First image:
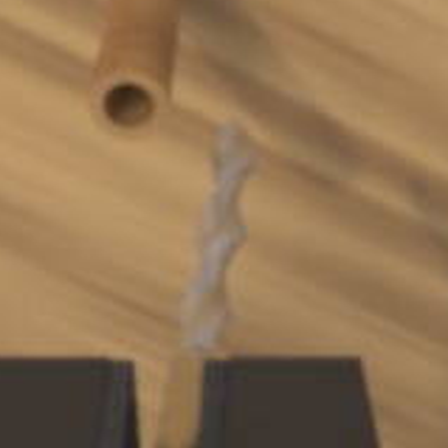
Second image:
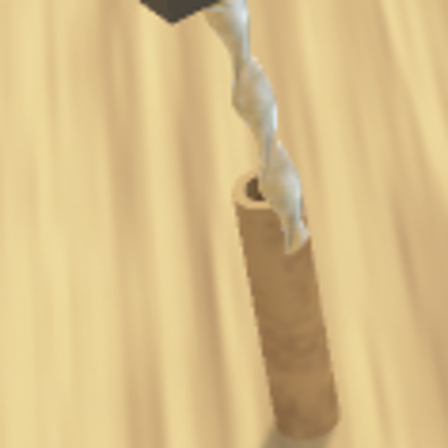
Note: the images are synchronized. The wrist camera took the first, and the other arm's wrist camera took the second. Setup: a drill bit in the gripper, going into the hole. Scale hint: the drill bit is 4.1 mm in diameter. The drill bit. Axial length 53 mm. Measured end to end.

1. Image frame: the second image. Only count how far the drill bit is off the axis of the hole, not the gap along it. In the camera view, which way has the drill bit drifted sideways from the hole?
To the right
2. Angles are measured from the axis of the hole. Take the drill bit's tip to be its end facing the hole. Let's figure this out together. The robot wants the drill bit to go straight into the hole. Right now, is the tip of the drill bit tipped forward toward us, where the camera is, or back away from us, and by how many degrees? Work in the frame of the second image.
Forward toward us, 2 degrees.
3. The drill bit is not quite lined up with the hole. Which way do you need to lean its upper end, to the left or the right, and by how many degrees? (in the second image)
To the right, 6°
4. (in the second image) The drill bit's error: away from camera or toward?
Toward the camera.
